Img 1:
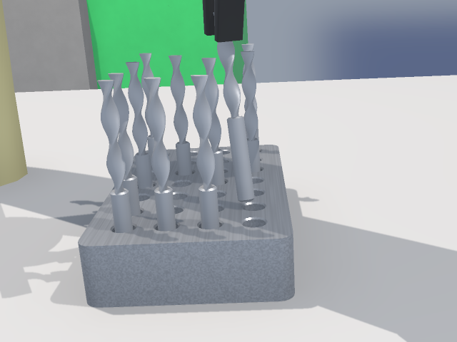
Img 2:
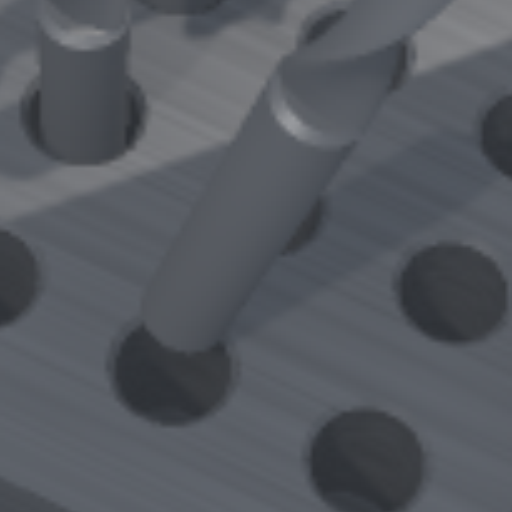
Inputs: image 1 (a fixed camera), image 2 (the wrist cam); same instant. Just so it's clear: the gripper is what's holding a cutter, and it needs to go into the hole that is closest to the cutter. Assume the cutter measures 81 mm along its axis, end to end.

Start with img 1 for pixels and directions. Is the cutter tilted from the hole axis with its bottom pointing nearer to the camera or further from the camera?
nearer
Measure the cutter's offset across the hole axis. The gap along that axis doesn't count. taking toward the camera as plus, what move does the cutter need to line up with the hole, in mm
-0.8 mm
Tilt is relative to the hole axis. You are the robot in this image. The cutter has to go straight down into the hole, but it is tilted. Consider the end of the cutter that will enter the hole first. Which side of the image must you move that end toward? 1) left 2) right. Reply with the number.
1
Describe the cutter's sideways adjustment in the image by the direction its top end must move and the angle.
Right, 5°
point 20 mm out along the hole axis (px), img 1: (251, 162)
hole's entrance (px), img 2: (173, 365)
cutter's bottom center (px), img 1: (246, 200)
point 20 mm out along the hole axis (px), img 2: (184, 253)
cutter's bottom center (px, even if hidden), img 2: (182, 314)
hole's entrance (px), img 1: (253, 206)
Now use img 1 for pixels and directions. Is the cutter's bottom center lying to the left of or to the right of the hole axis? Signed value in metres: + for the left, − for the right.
0.0031
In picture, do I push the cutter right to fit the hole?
Yes
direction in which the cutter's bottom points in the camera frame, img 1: [0.14, 0.99, 0.10]
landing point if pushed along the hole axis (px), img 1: (246, 207)
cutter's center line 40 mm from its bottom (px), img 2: (341, 66)
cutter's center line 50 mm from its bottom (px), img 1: (230, 84)
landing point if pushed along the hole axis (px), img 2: (181, 331)
